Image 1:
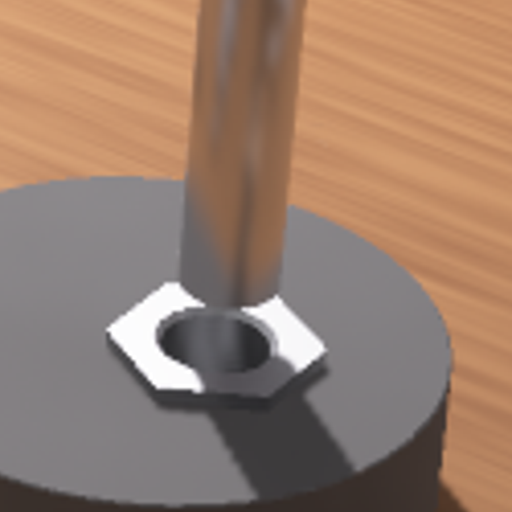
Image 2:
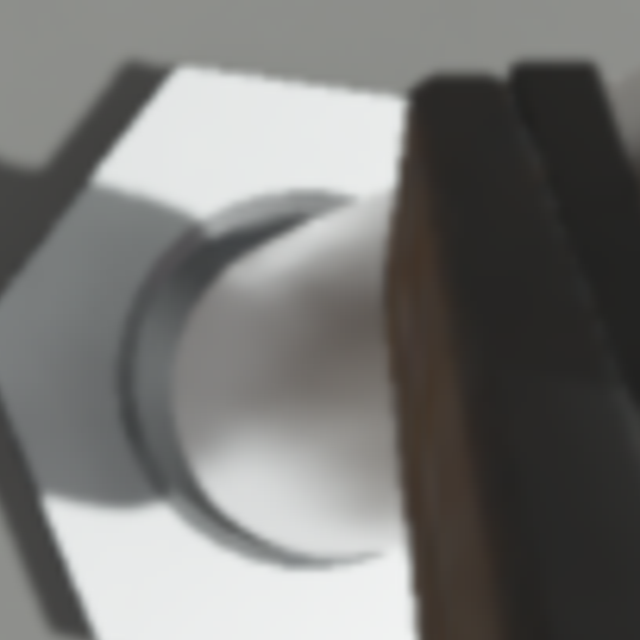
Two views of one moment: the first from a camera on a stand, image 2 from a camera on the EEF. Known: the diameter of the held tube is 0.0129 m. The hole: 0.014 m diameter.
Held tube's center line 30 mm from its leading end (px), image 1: (246, 75)
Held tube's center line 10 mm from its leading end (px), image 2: (380, 379)
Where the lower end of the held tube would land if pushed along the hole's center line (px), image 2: (295, 402)
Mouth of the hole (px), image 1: (216, 339)

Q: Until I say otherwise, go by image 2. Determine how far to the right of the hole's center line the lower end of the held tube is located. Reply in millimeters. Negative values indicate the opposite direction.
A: -0.5
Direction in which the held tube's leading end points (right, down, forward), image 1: [0.02, 0.88, 0.47]
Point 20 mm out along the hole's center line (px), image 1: (225, 205)

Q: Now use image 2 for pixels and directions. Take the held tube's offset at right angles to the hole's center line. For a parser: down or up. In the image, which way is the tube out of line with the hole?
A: down

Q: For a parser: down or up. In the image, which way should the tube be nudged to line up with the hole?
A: up
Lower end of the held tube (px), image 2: (335, 392)
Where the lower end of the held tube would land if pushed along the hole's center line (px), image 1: (224, 339)
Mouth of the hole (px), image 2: (307, 379)
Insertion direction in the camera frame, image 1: [0.03, 0.89, 0.45]
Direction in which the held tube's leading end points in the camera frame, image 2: [0.00, 0.07, 1.00]
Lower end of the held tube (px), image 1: (228, 281)
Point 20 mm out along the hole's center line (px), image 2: (404, 351)
